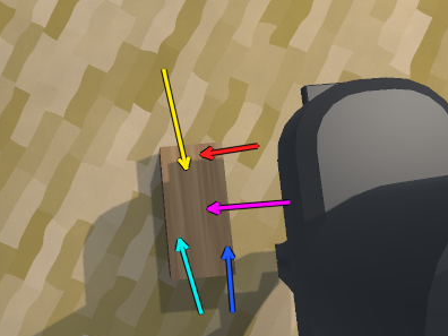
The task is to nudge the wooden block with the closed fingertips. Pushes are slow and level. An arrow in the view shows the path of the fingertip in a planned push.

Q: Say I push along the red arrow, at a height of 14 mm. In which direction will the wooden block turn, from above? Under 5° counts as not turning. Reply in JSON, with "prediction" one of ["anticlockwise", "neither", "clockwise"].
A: {"prediction": "anticlockwise"}
